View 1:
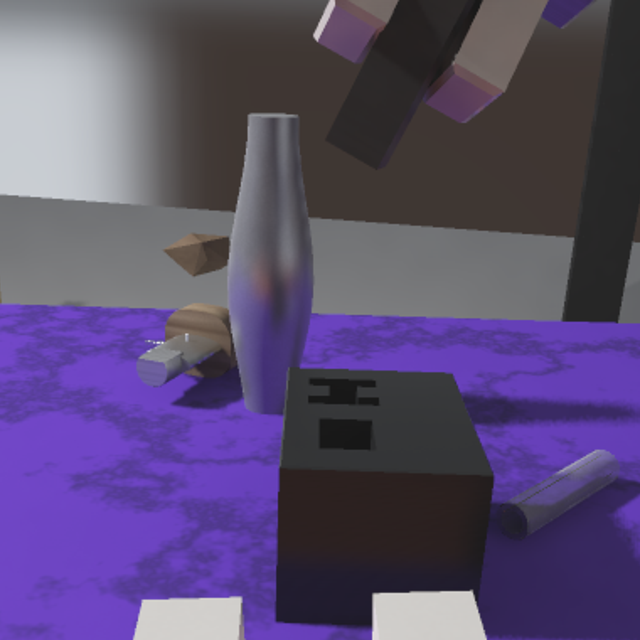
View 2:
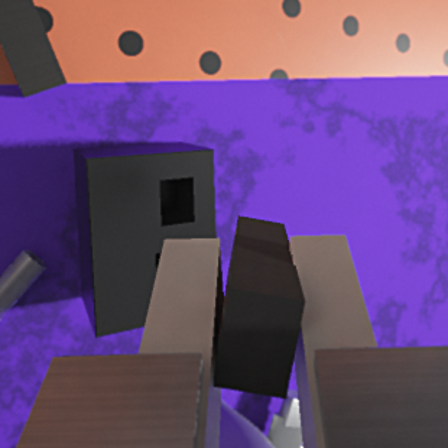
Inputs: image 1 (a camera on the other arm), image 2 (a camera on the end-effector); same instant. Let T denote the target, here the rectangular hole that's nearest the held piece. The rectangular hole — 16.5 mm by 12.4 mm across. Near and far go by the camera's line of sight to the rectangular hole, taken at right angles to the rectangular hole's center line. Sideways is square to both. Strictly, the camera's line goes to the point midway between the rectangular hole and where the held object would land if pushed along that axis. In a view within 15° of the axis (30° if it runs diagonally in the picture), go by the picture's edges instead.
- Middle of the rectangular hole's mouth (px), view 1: [346, 433]
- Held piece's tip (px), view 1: [356, 154]
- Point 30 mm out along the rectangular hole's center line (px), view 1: [353, 304]
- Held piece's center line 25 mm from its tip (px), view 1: [420, 32]
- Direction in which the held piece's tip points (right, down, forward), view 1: [-0.46, 0.81, 0.37]
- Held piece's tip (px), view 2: [255, 250]
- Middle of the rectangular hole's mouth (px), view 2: [177, 201]
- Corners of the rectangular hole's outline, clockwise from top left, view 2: [159, 180], [193, 176], [194, 221], [161, 226]
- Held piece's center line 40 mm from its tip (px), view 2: [257, 323]
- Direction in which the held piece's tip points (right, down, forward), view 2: [0.00, -0.07, 1.00]
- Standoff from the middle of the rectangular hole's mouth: 60 mm
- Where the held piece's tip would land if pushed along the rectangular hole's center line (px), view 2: [180, 204]
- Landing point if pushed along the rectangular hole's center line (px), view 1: [341, 431]
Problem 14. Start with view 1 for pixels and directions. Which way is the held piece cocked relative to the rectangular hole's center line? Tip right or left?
Left
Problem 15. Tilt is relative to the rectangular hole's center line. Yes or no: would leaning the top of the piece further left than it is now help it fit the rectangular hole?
yes
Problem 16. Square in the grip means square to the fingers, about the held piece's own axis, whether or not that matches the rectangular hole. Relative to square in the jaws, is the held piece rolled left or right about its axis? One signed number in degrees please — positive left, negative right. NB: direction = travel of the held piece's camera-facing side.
12
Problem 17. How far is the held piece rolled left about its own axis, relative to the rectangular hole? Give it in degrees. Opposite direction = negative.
12
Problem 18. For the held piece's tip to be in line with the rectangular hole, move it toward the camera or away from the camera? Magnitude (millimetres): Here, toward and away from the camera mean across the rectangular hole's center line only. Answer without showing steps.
Toward, 1 mm
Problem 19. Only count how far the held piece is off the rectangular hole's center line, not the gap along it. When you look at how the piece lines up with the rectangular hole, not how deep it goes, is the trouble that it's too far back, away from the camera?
Yes
